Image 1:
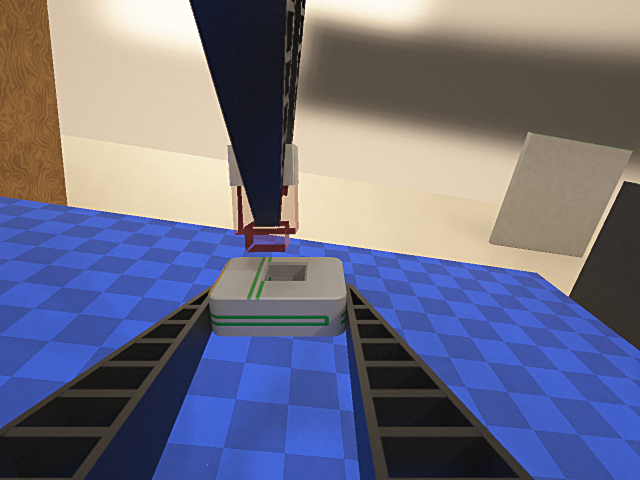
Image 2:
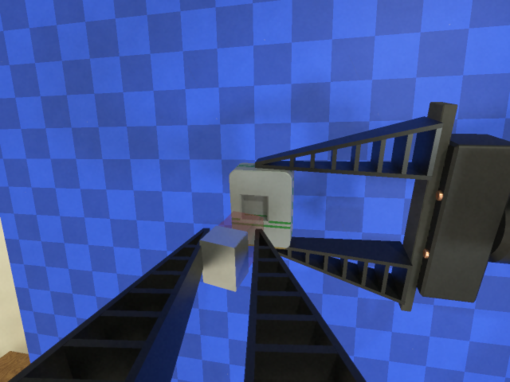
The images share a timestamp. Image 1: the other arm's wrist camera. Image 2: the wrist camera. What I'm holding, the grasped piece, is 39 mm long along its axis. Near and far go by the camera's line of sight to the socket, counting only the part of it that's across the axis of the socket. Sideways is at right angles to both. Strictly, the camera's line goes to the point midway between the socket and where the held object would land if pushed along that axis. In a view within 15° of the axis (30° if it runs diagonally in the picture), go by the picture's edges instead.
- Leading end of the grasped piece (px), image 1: (268, 248)
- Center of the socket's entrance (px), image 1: (285, 270)
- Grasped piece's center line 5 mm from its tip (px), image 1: (268, 235)
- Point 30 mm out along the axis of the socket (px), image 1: (282, 199)
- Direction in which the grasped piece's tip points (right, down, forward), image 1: [0.01, 0.98, 0.19]
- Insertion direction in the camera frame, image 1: [0.00, 0.94, 0.35]
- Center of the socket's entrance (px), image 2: (254, 208)
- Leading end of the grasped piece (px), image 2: (251, 226)
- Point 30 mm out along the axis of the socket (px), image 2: (240, 233)
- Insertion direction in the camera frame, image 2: [0.22, -0.36, 0.91]
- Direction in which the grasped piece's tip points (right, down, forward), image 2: [0.37, -0.35, 0.86]
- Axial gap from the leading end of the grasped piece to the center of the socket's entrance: 10 mm
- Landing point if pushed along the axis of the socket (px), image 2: (255, 218)
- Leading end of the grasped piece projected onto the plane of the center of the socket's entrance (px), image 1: (270, 271)

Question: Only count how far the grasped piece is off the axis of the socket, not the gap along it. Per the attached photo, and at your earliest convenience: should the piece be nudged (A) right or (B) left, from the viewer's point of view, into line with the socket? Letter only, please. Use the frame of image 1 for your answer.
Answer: A

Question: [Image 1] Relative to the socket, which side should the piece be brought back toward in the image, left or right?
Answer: Right

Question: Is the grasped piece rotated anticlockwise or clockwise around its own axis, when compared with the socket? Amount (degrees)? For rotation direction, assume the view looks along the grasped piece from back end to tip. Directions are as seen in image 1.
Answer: Clockwise, 1.3°

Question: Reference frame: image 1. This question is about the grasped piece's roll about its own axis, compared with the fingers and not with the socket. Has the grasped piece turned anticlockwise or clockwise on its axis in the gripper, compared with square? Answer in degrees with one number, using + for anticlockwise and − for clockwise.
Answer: 0.4

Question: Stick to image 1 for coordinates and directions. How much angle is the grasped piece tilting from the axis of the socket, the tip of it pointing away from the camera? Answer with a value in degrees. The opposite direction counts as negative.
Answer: -9.5

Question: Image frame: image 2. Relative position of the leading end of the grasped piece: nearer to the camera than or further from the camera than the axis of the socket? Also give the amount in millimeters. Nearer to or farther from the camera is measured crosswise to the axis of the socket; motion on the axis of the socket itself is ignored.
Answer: Further, 5 mm

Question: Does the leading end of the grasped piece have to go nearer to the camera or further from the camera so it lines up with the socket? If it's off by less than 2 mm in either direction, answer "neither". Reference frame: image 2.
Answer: Nearer

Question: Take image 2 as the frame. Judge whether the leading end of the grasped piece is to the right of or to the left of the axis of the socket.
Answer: Right

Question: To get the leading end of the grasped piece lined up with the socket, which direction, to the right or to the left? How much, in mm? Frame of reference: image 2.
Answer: Left, 3 mm
